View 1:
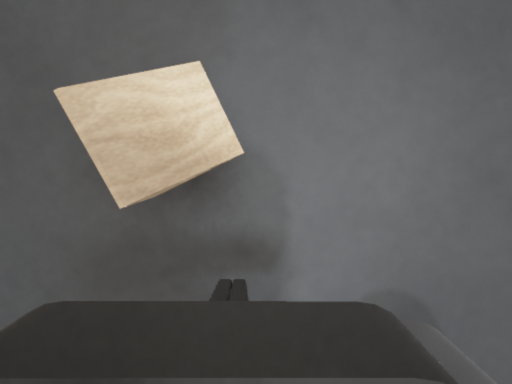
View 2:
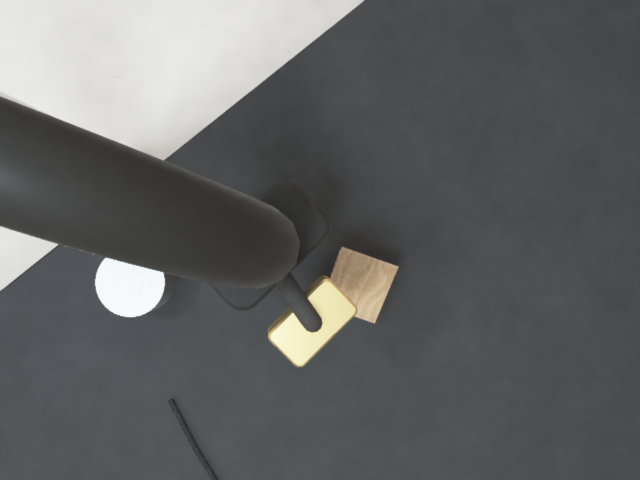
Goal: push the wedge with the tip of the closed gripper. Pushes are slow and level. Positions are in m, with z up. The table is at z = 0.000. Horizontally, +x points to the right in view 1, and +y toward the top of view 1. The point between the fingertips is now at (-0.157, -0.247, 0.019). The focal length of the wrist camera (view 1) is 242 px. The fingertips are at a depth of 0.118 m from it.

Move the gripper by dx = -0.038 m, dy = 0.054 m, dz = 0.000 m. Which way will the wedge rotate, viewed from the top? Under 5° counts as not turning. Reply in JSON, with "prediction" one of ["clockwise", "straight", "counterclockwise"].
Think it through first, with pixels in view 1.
The push goes from (232, 290) to (148, 179).
In view 1, it goes mostly up.
The center of mass is at (155, 135). Projected to the push's height, it's at (148, 134).
The push's line passes left of the center of mass.
Pushing up, left of the center of mass, turns it clockwise.
Answer: {"prediction": "clockwise"}
